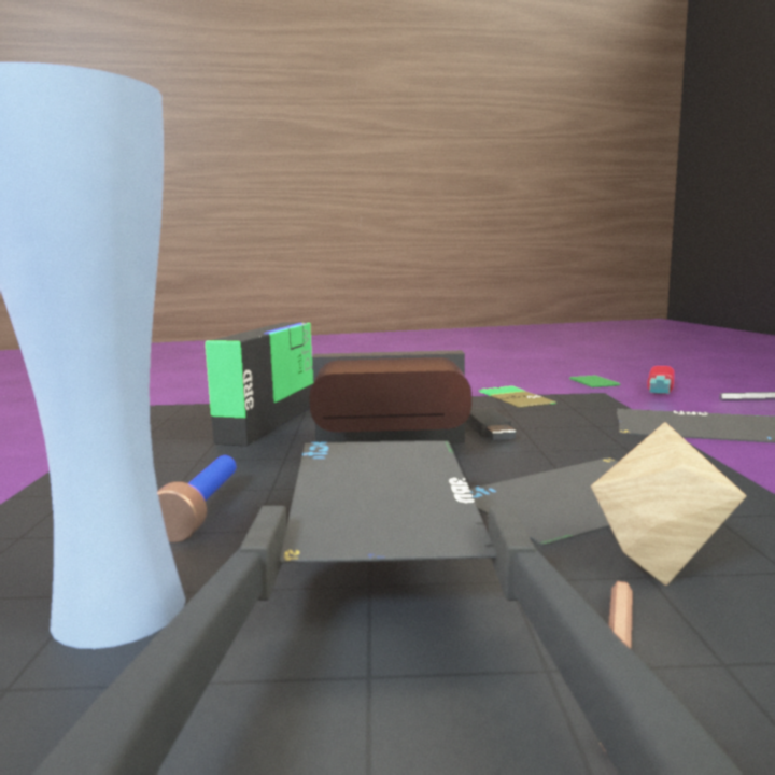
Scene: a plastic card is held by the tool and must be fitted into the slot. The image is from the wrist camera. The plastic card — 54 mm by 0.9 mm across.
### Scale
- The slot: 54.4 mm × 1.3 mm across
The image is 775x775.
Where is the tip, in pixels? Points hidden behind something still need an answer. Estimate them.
x=376, y=443

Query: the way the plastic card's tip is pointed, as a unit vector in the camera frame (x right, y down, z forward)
[-0.05, -0.25, 0.97]

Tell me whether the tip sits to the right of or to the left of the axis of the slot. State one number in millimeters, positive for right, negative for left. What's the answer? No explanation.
-3

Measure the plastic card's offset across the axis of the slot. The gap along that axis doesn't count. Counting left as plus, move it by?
-3 mm

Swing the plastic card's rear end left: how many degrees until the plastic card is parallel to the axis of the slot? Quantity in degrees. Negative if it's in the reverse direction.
2

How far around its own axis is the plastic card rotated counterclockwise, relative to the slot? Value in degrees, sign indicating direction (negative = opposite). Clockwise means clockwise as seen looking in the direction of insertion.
-1

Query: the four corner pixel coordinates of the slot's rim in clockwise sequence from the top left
x=324, y=416, x=442, y=413, x=442, y=416, x=324, y=419

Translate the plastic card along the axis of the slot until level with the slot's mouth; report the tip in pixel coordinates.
x=376, y=414

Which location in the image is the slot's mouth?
x=383, y=416

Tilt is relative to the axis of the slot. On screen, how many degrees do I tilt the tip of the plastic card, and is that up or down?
3°, down
